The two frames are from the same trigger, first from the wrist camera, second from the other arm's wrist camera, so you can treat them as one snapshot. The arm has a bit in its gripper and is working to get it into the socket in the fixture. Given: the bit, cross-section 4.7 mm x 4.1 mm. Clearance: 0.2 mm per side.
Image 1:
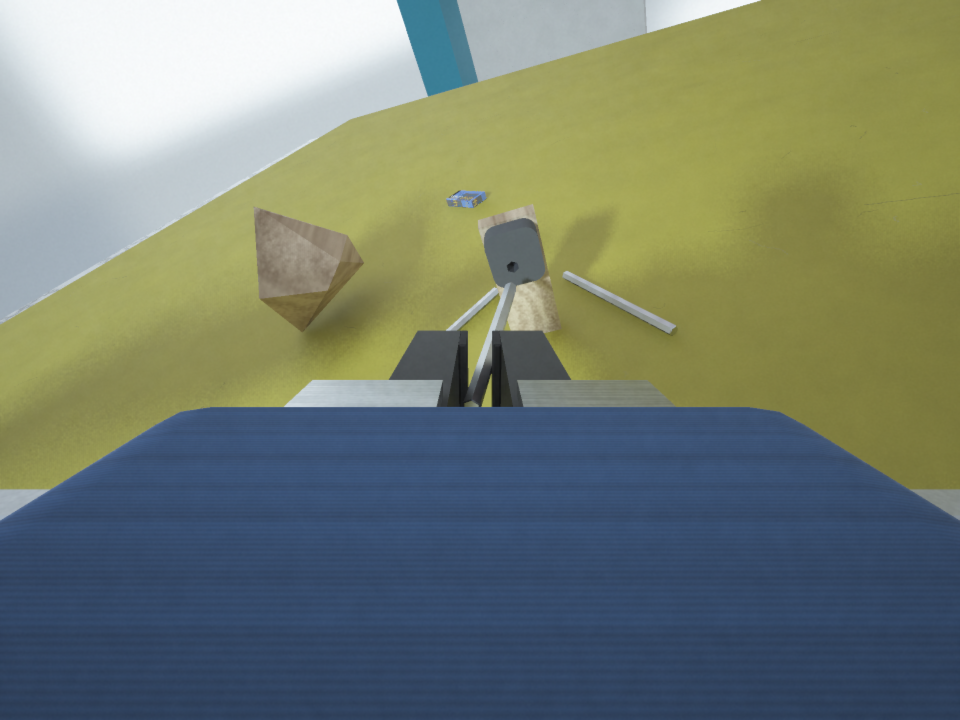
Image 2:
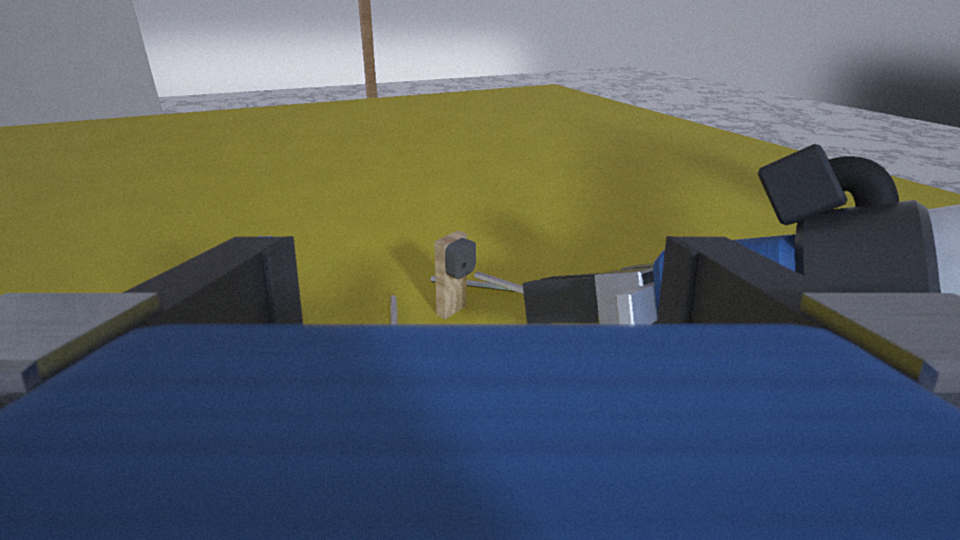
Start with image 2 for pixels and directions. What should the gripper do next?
Tilt the bit's rear end 3° down in the image and 12° farther from the camera, pivoting on its tip. Twist it 17° counterclockwise, as seen from its rear end. Move the bit 2 mm up in the image and 1 mm farther from the camera. Then guide it straight in.
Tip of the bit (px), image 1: (510, 287)
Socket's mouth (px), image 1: (512, 267)
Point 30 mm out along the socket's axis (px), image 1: (517, 308)
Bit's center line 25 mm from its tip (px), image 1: (501, 316)
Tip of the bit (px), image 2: (476, 274)
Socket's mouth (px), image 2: (464, 265)
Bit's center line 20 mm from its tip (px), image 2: (498, 281)
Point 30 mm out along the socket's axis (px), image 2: (499, 280)
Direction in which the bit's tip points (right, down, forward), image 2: [-0.67, -0.22, 0.71]
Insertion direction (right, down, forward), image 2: [-0.77, -0.32, 0.55]
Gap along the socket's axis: 12 mm
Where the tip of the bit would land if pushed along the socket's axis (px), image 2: (462, 268)
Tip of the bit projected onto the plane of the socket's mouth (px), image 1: (509, 271)
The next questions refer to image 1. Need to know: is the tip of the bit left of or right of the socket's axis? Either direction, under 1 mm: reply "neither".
Left
